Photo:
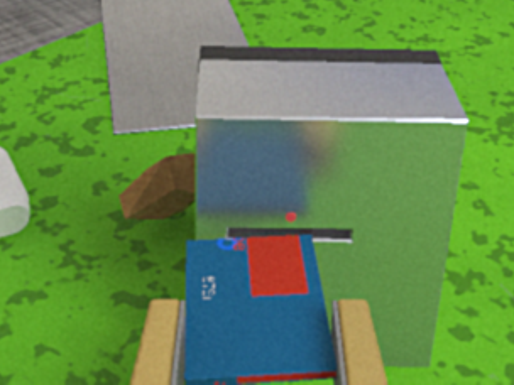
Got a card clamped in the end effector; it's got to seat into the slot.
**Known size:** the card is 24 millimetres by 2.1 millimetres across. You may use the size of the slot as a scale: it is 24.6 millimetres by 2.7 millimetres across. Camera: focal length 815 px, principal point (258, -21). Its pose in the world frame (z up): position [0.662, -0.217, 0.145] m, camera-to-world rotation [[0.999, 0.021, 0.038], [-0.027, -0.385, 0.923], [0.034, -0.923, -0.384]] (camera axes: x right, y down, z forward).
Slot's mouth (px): (289, 234)
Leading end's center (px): (249, 241)
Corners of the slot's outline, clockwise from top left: (227, 228), (351, 229), (350, 240), (227, 239)
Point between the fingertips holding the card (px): (258, 325)
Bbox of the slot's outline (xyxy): [227, 228, 351, 240]
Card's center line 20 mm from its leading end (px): (256, 320)
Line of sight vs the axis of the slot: 40.2°
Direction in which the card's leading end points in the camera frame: [-0.07, -0.38, 0.92]
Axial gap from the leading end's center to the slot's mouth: 4.2 mm
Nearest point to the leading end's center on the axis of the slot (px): (291, 249)
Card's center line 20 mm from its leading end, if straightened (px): (251, 321)
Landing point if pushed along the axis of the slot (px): (249, 226)
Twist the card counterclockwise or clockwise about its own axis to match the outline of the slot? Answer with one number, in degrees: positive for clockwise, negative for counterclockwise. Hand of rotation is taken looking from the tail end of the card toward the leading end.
2.0
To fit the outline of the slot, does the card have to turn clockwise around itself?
Yes
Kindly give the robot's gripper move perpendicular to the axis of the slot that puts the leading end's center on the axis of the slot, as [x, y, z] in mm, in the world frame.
[8.1, 0.0, -1.8]
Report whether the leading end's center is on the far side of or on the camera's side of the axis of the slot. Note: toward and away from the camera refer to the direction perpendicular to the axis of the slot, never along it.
Camera's side
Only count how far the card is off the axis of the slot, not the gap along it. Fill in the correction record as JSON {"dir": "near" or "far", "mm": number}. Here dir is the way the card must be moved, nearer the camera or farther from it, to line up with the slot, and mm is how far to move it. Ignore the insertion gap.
{"dir": "far", "mm": 2.5}
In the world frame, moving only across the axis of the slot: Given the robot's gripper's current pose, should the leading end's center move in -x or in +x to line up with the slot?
+x
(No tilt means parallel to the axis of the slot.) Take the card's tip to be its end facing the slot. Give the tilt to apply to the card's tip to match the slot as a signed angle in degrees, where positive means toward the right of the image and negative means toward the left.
+2.5°
